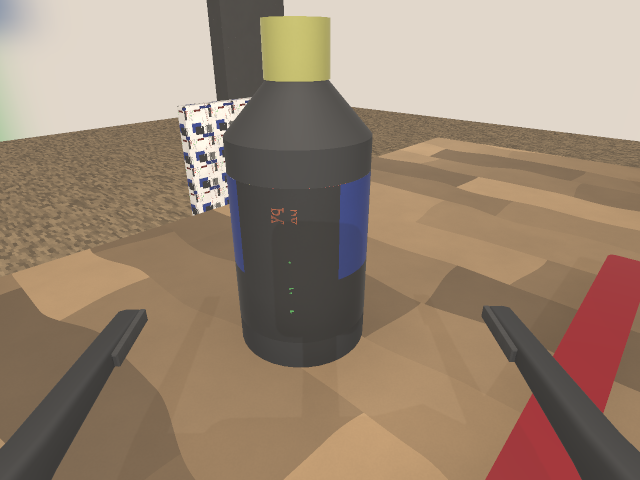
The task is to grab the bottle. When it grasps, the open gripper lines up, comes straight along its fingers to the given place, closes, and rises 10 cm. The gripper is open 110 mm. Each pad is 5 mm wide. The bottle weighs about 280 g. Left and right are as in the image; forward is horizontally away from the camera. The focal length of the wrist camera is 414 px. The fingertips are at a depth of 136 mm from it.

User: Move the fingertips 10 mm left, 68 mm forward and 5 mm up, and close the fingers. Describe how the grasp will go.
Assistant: It's held firmly, and lifts cleanly.

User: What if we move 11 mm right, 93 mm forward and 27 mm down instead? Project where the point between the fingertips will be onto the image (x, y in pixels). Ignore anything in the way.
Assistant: (337, 255)

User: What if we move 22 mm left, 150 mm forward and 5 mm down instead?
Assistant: (283, 183)

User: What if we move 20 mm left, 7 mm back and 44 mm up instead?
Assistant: (240, 193)

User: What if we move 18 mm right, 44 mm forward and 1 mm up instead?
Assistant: (359, 249)
